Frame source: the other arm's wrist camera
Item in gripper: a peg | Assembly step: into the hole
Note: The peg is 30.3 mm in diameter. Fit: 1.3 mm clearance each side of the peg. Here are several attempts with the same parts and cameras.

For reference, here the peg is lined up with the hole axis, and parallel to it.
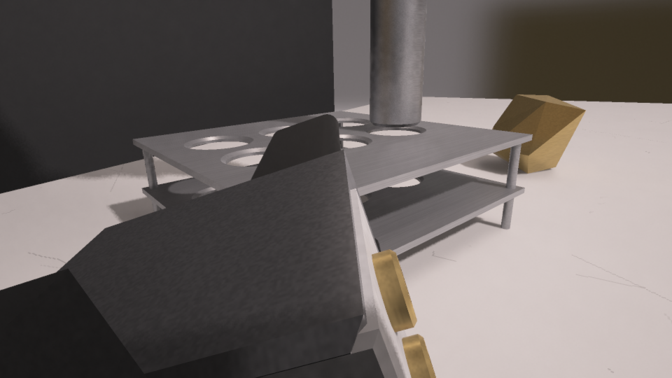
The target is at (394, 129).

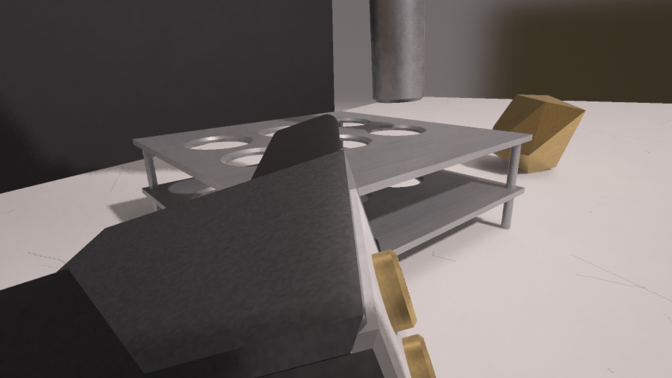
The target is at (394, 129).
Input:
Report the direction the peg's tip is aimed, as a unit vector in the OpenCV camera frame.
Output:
[0.07, 0.95, 0.31]

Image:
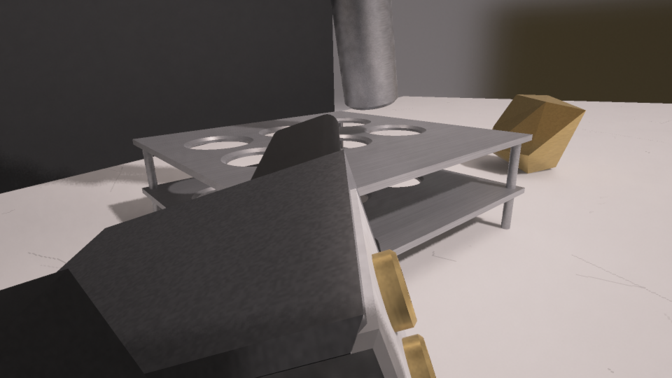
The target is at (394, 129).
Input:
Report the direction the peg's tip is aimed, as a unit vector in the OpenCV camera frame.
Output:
[0.15, 0.87, 0.46]
